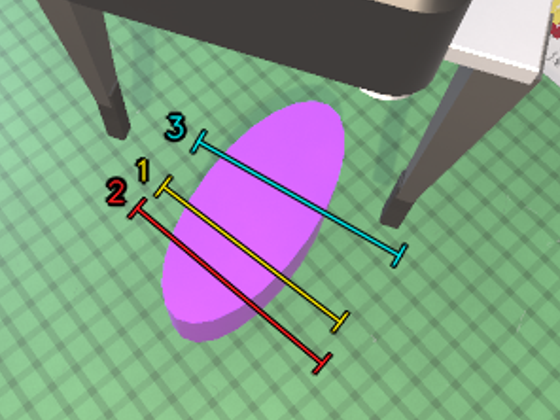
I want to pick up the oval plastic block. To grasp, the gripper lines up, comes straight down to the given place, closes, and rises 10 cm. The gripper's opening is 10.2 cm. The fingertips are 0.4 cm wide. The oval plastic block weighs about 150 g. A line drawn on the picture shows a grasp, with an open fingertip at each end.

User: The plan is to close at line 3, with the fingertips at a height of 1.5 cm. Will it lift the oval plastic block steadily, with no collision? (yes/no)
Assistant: yes
